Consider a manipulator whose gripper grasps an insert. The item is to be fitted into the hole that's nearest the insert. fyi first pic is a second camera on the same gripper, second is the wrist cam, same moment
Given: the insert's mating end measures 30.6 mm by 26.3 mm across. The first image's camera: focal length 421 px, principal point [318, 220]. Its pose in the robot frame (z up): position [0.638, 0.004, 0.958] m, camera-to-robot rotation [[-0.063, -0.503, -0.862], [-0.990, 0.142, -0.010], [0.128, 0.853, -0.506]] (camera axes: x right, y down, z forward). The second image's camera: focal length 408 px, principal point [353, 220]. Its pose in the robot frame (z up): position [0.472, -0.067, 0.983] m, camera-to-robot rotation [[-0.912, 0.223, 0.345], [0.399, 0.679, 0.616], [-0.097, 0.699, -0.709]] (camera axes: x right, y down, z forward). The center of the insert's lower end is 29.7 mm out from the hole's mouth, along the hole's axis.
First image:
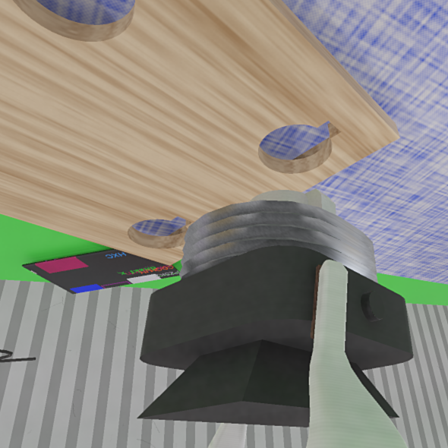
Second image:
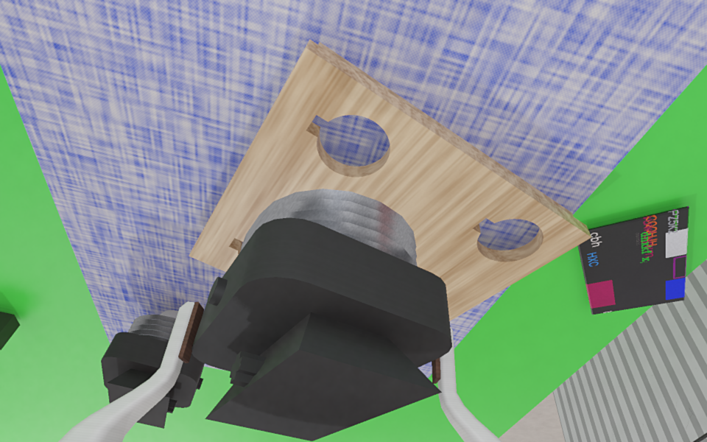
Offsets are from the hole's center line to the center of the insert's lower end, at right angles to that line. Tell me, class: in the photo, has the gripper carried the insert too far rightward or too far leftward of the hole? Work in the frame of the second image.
It has carried it too far leftward.

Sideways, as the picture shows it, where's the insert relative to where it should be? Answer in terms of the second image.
Too far left

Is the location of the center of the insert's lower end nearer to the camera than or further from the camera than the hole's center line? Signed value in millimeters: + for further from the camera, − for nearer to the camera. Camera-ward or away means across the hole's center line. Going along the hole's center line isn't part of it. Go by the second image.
9

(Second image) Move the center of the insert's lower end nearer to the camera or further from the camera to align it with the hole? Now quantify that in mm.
9 mm nearer

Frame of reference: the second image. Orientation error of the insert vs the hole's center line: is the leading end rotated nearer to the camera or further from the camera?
Nearer

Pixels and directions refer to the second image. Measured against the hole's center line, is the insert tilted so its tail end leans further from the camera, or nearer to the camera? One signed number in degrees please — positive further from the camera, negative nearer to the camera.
4.1
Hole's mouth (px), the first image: [295, 150]
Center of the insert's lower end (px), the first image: [283, 210]
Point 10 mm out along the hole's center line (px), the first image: [298, 172]
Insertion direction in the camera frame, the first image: [-0.13, -0.85, 0.51]
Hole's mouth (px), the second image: [353, 148]
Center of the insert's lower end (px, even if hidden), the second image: [330, 219]
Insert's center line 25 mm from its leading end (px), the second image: [322, 284]
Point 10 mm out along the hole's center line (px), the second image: [350, 164]
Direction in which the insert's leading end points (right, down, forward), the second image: [0.06, -0.76, 0.65]
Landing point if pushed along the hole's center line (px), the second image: [341, 165]
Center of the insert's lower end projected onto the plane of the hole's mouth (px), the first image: [276, 139]

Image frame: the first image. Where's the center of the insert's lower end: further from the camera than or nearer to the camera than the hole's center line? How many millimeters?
7 mm nearer

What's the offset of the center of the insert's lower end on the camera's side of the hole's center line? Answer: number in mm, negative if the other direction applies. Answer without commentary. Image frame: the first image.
7
